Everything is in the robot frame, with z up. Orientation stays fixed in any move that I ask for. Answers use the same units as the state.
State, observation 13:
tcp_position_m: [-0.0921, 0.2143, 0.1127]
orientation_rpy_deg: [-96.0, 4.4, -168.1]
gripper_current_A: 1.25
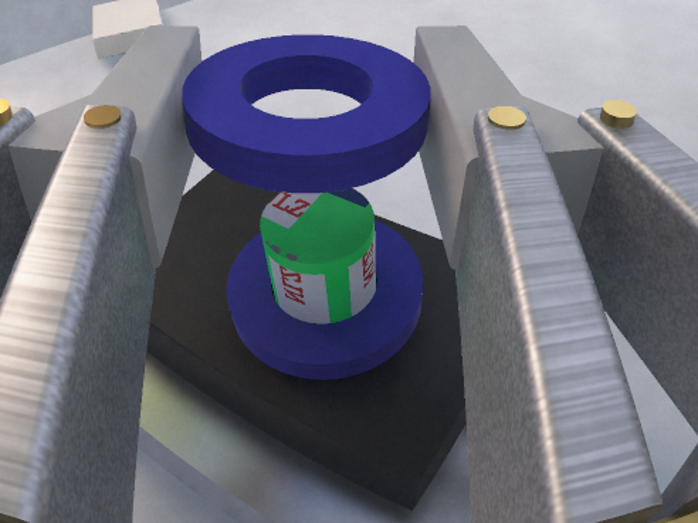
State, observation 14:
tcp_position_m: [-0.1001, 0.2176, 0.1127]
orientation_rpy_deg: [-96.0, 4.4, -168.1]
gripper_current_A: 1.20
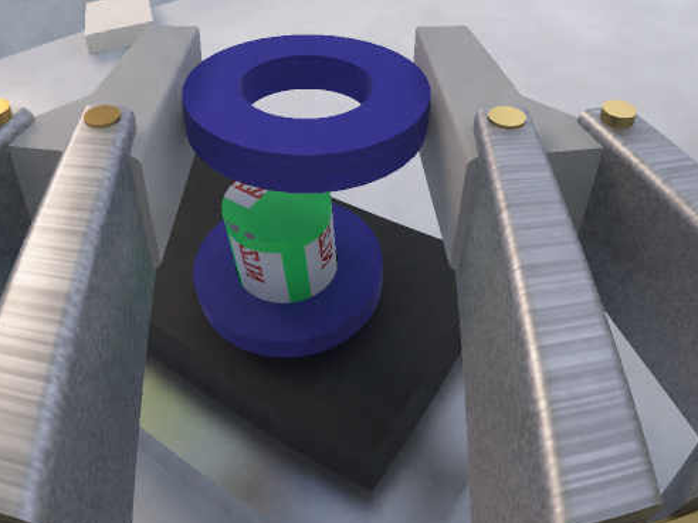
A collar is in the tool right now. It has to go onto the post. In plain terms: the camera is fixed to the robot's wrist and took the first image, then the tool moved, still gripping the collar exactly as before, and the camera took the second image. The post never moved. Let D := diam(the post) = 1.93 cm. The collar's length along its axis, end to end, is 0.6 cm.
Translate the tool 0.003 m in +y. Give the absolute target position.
[-0.1001, 0.2206, 0.1127]

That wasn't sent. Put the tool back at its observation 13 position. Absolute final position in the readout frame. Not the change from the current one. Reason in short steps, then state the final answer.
Now at [-0.1001, 0.2176, 0.1127]
Move by [0.0080, -0.0033, 0.0000]
x: -0.1001 + 0.0080 = -0.0921
y: 0.2176 - 0.0033 = 0.2143
z: 0.1127 + 0.0000 = 0.1127
Answer: [-0.0921, 0.2143, 0.1127]
